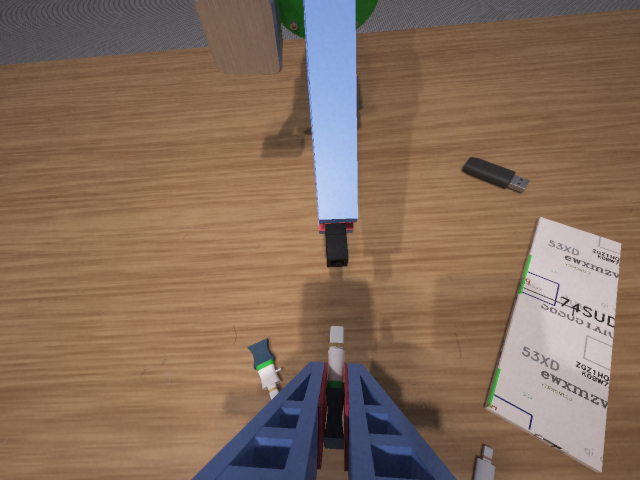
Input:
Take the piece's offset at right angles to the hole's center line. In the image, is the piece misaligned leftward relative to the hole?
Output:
Yes
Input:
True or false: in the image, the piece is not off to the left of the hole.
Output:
False
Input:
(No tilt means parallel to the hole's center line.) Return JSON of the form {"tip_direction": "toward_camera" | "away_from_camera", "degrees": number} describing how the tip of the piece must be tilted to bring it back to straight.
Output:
{"tip_direction": "toward_camera", "degrees": 20}
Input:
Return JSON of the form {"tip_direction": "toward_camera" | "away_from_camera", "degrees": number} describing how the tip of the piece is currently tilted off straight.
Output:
{"tip_direction": "away_from_camera", "degrees": 20}
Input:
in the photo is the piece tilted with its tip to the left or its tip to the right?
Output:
right
